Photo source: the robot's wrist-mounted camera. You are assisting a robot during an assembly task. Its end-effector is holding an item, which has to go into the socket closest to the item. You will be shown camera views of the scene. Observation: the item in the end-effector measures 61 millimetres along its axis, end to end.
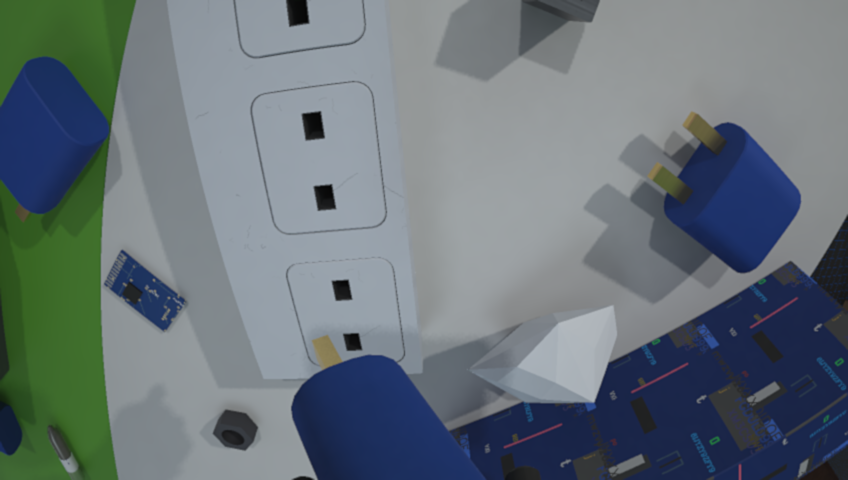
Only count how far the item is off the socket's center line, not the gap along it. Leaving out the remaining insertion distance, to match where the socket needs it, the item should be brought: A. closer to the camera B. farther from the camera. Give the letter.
B
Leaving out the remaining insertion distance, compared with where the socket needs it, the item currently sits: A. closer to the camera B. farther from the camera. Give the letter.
A
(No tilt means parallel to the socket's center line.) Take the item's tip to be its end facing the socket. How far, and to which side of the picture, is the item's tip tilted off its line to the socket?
26° to the left
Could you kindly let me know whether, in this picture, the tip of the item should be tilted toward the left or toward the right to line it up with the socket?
The tip should be tilted toward the right.
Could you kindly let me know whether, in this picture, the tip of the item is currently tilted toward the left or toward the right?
The tip is tilted toward the left.
